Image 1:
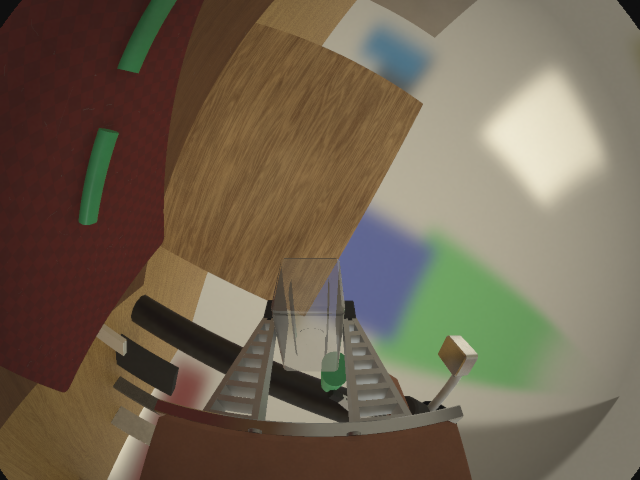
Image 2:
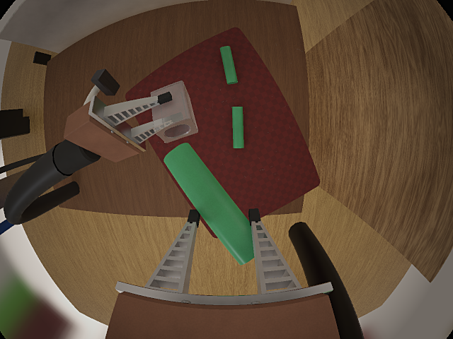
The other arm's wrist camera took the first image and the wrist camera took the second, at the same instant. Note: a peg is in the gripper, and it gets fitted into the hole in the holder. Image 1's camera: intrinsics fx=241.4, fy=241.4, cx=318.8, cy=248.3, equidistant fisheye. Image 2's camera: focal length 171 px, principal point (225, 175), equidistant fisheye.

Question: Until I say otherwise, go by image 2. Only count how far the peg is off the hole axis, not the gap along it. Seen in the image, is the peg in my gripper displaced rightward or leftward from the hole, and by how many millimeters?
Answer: Leftward, 4.7 mm
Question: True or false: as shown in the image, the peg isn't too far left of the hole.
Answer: False
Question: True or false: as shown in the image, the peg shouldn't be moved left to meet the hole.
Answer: True
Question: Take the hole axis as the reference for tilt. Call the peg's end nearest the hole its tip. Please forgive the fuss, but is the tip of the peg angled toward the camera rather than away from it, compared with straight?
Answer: No
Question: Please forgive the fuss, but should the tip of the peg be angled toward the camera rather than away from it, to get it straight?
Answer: Yes
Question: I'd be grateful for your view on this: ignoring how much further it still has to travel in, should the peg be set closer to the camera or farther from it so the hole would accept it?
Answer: farther
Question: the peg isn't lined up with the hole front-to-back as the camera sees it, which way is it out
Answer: forward, toward the camera
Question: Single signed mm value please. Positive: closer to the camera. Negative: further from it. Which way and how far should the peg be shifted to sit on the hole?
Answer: -16.8
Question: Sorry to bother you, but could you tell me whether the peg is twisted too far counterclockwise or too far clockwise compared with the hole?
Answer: Clockwise
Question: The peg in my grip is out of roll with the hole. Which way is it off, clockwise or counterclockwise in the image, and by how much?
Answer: Clockwise, by 3°.
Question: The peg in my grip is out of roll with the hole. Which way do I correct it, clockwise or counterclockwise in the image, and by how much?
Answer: Counterclockwise, by 3°.
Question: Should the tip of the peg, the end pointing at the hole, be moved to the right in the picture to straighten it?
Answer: Yes
